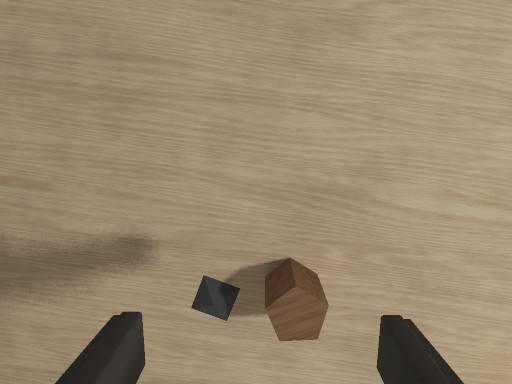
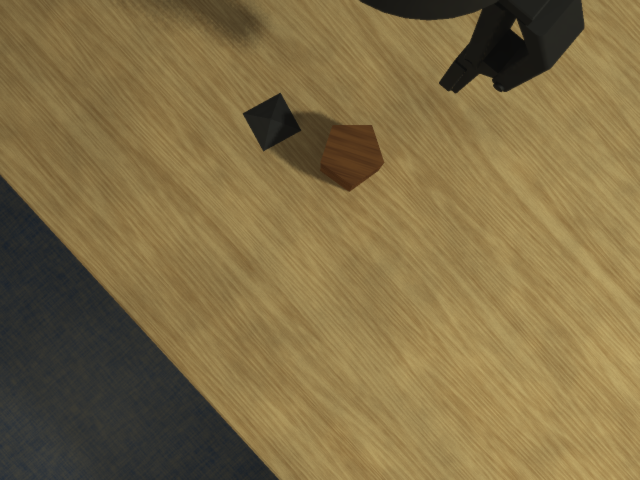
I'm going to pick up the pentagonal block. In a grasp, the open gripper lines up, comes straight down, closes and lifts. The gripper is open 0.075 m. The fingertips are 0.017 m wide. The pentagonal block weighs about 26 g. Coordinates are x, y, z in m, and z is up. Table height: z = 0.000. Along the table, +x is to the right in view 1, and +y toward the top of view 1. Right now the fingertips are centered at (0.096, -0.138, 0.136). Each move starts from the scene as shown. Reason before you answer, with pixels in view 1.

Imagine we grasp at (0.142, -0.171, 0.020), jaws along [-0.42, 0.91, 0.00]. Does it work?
Open fingertips: (307, 228) and (349, 323)
Their height above the table: 0.020 m
Way in: clear.
The fingers overlap it by 0.024 m from their tips.
They only catch its edge, so the first finger pushes it aside.
Answer: No

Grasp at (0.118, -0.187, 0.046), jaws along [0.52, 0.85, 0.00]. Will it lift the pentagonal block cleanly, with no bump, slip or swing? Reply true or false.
Open fingertips: (265, 366) and (333, 271)
Their height above the table: 0.046 m
Way in: clear.
Between the pads: nothing. They close 0.002 m short of it.
Answer: false

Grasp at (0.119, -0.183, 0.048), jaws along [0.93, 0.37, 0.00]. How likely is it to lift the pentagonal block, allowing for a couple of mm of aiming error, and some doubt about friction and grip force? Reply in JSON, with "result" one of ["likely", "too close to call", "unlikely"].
Open fingertips: (241, 336) and (359, 295)
Their height above the table: 0.048 m
Way in: clear.
Between the pads: nothing. They close 0.004 m short of it.
Answer: {"result": "unlikely"}

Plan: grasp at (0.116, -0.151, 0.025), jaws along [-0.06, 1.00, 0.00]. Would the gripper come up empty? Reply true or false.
Open fingertips: (290, 195) and (294, 304)
Their height above the table: 0.025 m
Way in: a finger hits the pentagonal block at (312, 329).
Answer: true

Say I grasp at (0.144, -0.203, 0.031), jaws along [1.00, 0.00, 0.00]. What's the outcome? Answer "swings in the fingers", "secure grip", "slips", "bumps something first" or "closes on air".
Open fingertips: (277, 327) and (391, 329)
Their height above the table: 0.031 m
Way in: a finger hits the pentagonal block at (277, 327).
Answer: bumps something first

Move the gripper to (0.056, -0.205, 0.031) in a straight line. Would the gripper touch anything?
Path of the gripper's tip: (260, 340) to (201, 330)
Height above the table: 0.136 m to 0.031 m
After 0.116 m, a finger hits the pentagonal block at (275, 319).
Answer: Yes.

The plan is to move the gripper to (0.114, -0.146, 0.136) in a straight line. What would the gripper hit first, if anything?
Path of the gripper's tip: (260, 340) to (315, 364)
Height above the table: 0.136 m to 0.136 m
Nothing is in the way.
Answer: Nothing
